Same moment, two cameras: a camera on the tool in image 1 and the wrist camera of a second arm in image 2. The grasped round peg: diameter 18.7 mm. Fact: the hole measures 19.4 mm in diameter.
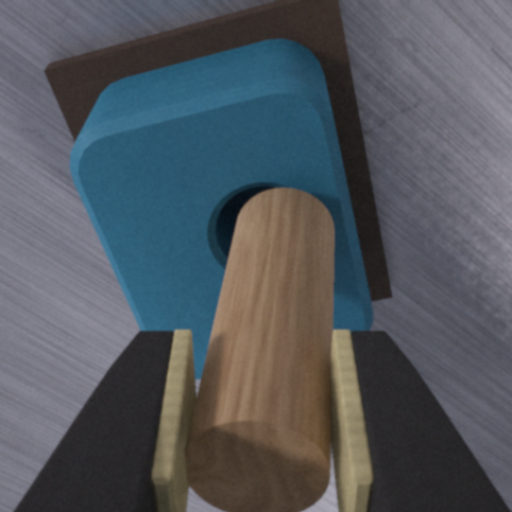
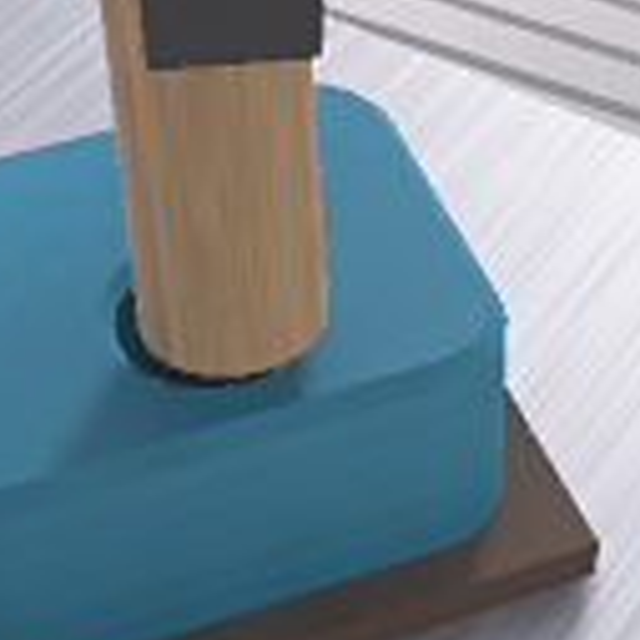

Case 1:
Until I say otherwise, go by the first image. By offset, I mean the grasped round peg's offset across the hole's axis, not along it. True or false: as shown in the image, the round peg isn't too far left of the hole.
True
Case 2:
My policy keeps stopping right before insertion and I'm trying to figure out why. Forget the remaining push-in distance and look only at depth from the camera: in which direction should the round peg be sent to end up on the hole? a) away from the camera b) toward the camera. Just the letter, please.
a
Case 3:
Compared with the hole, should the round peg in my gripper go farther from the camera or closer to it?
It should go farther from the camera.
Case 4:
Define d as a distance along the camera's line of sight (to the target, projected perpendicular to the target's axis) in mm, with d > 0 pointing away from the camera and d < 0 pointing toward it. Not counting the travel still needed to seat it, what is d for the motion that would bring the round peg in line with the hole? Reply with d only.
2
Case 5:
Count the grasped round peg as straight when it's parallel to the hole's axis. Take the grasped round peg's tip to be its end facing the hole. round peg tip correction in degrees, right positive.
-5
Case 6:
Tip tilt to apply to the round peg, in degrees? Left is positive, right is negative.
+5°
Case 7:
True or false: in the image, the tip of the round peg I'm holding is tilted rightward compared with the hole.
True
